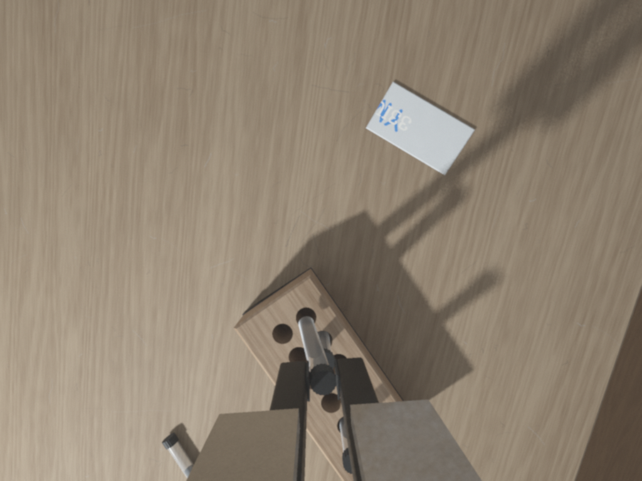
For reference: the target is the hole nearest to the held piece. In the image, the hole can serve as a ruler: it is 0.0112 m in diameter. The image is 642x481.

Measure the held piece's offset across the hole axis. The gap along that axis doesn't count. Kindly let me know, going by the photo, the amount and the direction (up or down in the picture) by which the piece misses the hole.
Down, 1.5 mm
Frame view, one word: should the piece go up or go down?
up
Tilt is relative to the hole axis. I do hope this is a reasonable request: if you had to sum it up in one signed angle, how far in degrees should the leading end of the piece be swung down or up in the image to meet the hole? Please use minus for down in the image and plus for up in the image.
-7.2°
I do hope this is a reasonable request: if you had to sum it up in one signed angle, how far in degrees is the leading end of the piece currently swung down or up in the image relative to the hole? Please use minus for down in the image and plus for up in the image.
+7.2°
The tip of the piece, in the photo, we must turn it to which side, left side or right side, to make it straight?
right
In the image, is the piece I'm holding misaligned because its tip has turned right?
No
